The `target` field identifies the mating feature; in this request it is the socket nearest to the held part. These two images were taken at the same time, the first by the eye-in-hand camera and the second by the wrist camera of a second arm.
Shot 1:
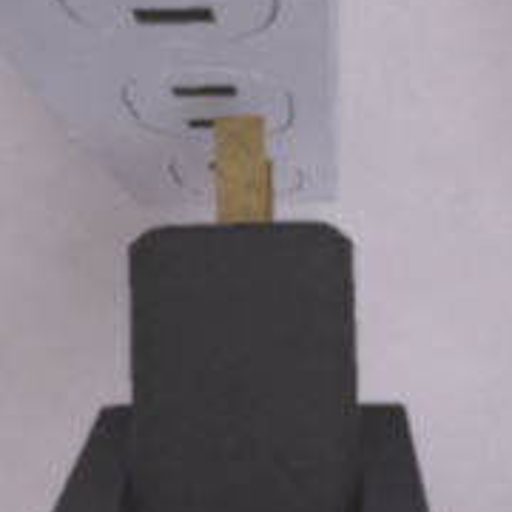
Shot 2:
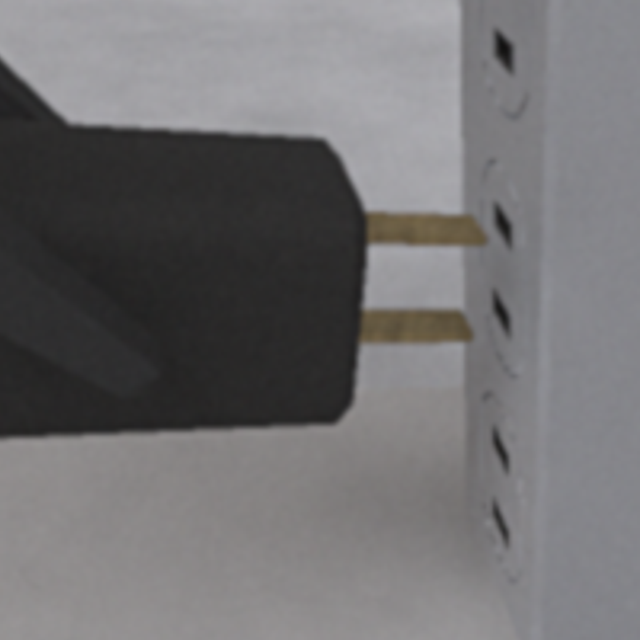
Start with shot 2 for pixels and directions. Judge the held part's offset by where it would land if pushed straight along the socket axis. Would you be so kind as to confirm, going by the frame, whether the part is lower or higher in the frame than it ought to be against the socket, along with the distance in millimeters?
Lower, 0.7 mm

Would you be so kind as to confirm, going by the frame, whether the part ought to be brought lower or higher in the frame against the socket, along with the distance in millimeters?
Higher, 0.7 mm

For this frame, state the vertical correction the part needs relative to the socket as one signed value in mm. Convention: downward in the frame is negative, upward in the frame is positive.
+0.7 mm

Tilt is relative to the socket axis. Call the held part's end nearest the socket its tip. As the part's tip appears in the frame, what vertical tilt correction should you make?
Tip tilted up

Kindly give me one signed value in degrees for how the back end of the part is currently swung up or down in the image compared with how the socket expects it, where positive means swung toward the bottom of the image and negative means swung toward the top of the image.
-7°

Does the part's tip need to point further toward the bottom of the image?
No

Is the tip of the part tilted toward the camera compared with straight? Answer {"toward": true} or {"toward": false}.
{"toward": false}

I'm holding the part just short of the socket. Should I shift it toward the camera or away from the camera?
I should shift it away from the camera.

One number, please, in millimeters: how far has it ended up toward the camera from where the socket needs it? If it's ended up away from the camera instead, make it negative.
+4.9 mm
